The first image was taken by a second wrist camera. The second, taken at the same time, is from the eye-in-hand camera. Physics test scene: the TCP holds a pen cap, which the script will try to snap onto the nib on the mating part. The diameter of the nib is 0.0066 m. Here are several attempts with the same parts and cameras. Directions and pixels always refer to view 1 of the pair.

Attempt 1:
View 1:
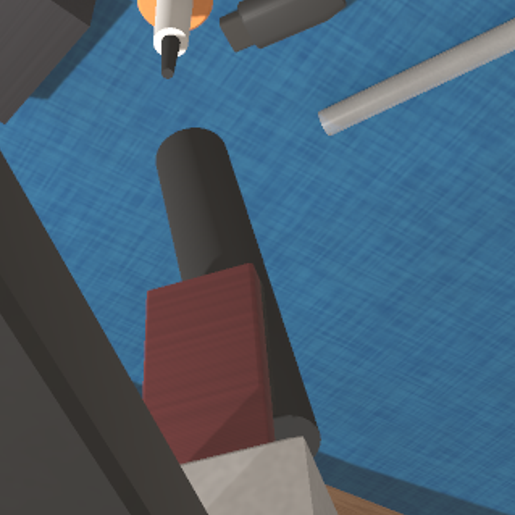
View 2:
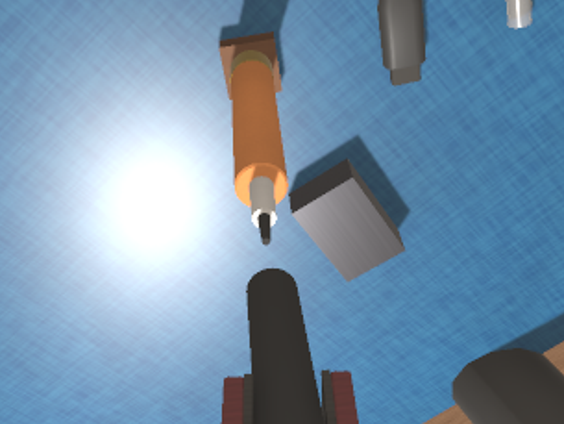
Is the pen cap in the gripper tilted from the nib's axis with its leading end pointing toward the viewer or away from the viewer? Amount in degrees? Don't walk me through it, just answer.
away, 4°

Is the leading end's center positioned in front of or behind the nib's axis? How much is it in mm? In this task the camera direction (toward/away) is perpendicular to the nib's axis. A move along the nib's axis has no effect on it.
in front, 2 mm
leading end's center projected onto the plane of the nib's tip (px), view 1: (196, 66)

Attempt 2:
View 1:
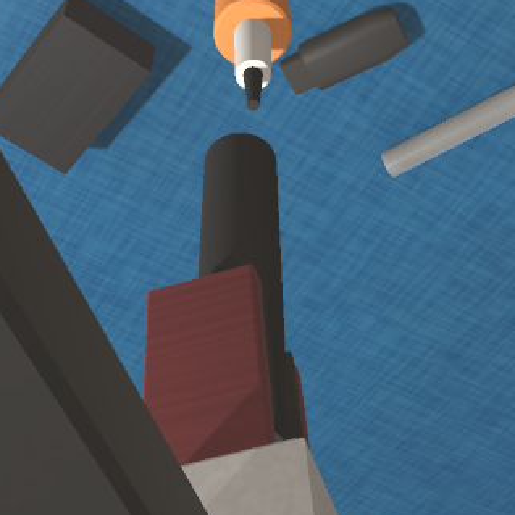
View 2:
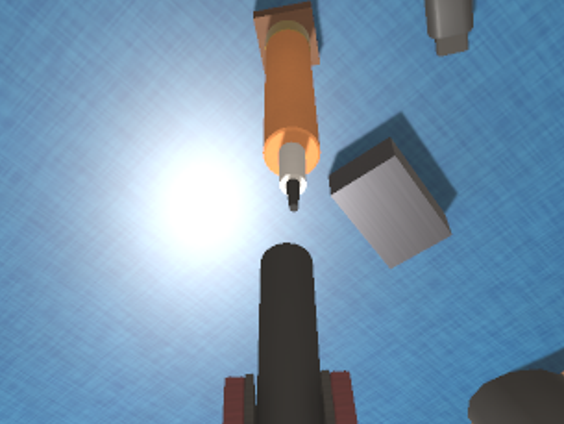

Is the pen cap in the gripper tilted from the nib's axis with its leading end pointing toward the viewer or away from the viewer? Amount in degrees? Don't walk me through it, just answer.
0°

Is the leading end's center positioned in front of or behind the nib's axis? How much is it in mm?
in front, 1 mm
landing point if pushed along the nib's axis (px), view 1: (240, 98)

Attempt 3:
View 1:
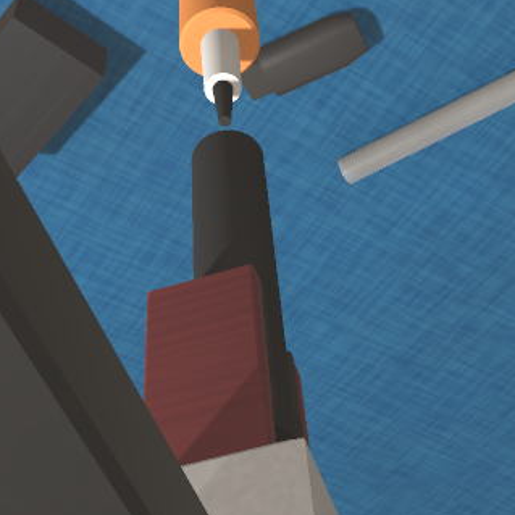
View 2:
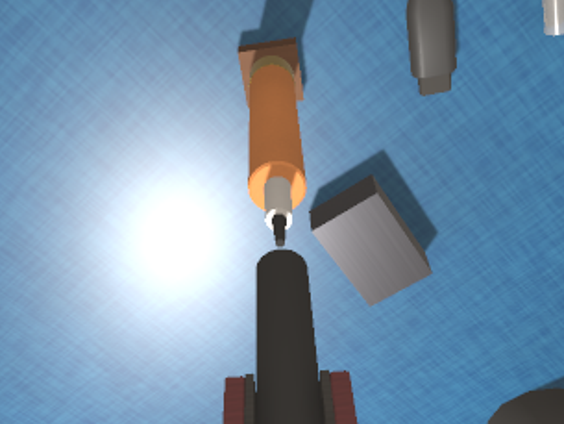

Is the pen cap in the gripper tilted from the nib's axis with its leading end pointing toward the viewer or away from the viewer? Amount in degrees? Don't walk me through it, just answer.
0°

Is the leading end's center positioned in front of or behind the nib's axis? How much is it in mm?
0 mm
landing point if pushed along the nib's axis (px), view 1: (225, 121)

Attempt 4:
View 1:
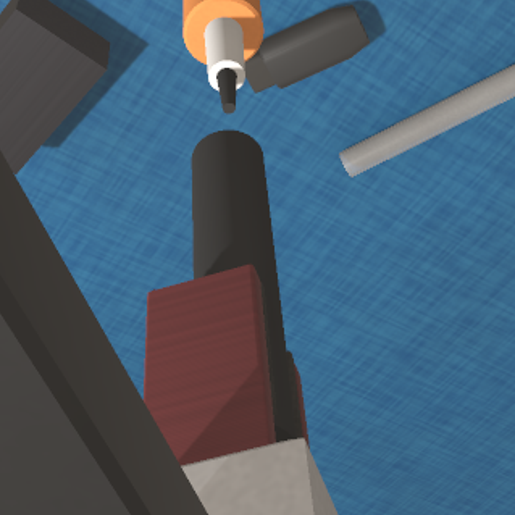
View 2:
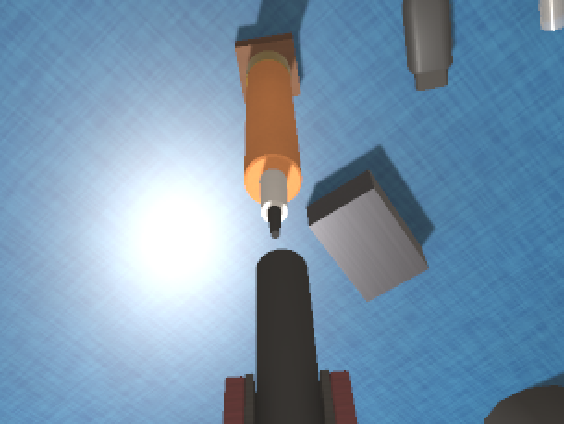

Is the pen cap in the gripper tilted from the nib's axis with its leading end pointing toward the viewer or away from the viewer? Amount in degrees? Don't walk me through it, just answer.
0°

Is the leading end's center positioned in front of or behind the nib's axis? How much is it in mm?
behind, 1 mm
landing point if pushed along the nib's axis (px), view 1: (224, 115)

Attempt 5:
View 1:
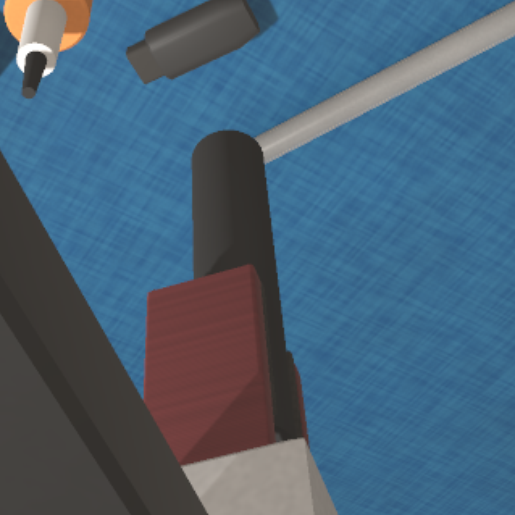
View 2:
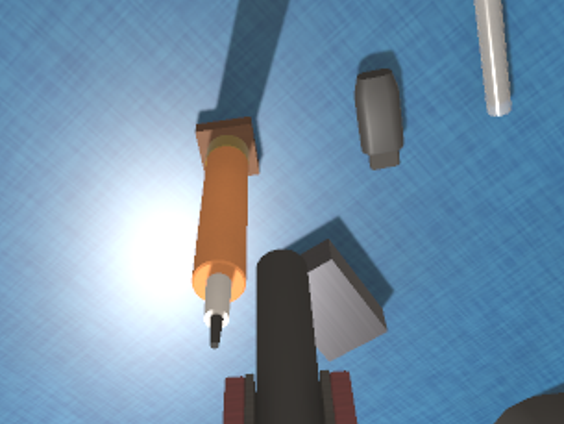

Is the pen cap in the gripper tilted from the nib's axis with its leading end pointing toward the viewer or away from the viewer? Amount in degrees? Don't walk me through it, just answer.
0°

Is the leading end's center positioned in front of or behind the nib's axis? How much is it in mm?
behind, 4 mm
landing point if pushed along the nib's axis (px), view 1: (225, 132)

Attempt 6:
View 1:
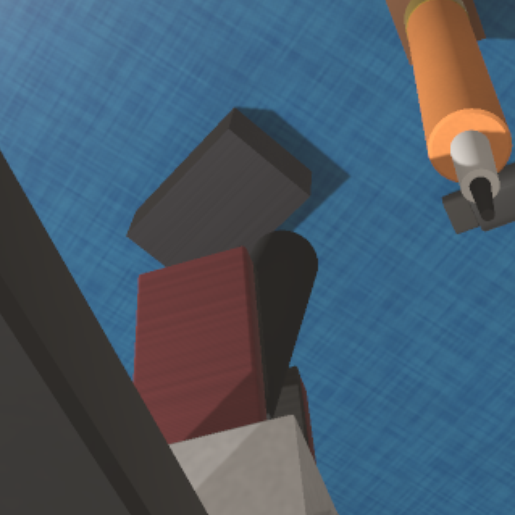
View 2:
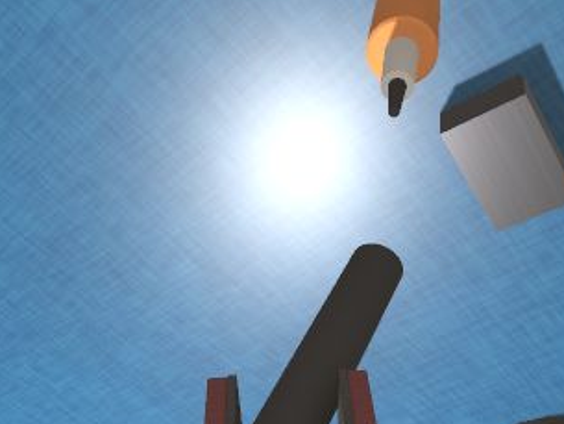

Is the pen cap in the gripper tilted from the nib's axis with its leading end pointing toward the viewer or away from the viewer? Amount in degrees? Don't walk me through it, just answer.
away, 14°

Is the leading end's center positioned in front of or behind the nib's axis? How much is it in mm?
behind, 4 mm
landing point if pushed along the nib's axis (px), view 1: (285, 252)
